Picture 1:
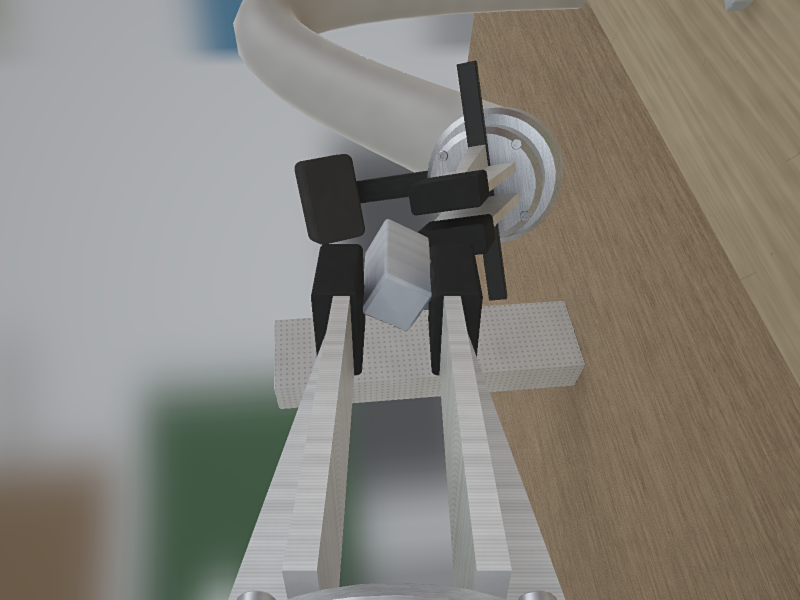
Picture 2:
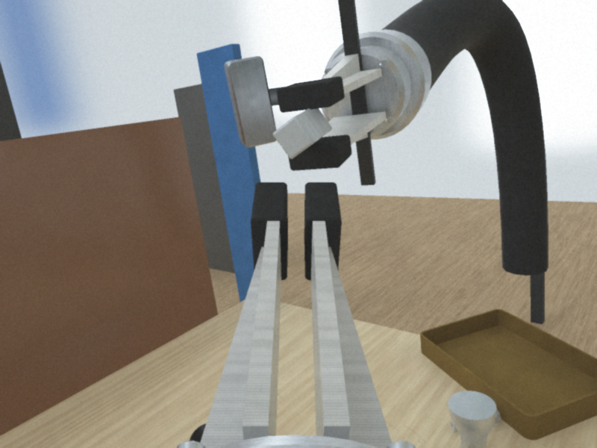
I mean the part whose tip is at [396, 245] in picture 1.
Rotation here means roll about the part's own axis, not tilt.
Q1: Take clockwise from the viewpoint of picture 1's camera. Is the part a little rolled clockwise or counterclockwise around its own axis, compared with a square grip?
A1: Clockwise
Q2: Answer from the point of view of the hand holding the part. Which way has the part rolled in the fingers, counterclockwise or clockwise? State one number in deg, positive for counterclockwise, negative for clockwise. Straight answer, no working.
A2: -28.4
